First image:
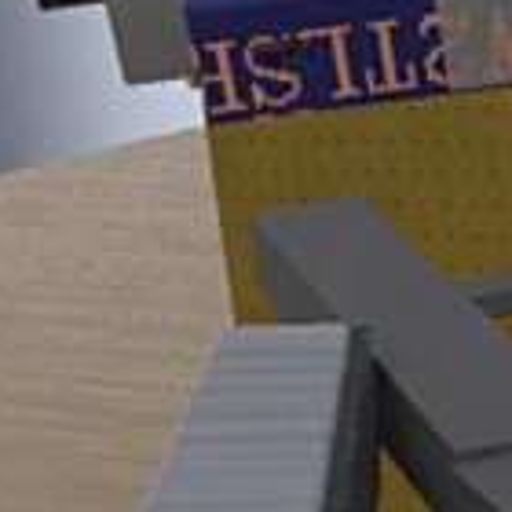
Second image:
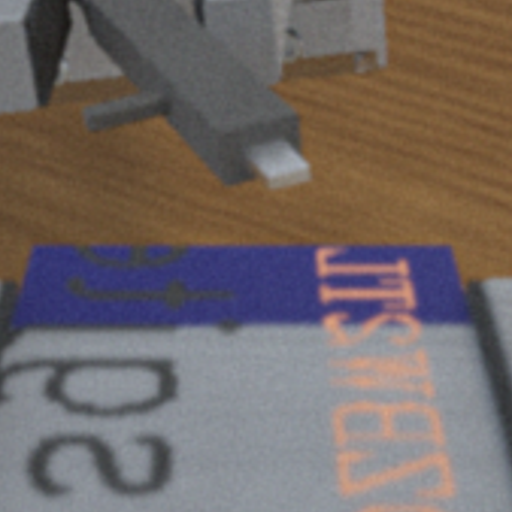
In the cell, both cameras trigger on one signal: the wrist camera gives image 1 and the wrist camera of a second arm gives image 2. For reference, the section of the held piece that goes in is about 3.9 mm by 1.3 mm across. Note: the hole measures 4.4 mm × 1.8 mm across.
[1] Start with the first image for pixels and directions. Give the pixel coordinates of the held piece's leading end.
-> (284, 215)
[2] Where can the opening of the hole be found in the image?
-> (285, 51)
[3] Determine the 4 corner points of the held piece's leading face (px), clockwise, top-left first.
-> (255, 210), (310, 202), (312, 220), (257, 228)
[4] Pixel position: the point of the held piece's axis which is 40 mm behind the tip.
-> (480, 429)
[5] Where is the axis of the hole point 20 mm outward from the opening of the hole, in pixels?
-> (258, 136)
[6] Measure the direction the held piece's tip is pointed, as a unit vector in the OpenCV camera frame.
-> [-0.36, -0.38, 0.85]
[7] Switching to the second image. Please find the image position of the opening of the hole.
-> (335, 302)
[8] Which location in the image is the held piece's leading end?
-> (289, 178)
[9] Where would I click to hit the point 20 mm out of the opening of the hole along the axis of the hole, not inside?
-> (323, 193)
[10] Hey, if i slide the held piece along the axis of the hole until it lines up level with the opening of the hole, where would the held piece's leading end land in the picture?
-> (300, 335)
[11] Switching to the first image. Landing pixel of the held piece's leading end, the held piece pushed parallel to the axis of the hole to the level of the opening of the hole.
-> (320, 78)
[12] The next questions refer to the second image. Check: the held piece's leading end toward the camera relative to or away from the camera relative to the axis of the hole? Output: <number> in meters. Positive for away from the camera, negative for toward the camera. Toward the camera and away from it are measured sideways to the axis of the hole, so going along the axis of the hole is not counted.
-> 0.0023
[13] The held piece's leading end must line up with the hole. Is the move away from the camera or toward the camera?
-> toward
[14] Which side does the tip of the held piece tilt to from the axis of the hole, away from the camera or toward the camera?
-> away
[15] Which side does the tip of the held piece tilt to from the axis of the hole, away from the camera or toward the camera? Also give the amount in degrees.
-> away, 5°
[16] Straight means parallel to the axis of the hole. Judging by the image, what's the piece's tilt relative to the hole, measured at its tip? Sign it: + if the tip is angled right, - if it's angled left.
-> 21°
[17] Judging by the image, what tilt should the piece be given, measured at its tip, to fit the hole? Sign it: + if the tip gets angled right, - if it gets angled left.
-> -21°
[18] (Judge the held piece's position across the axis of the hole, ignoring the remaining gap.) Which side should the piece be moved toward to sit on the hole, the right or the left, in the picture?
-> right
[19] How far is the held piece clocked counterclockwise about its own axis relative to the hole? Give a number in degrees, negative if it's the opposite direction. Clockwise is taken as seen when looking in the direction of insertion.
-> -6
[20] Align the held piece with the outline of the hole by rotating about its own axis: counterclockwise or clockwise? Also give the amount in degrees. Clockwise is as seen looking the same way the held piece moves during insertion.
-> counterclockwise, 6°
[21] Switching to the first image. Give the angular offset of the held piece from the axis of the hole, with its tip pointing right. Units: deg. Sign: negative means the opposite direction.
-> -18
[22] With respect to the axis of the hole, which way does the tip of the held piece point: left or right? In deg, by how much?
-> left, 18°
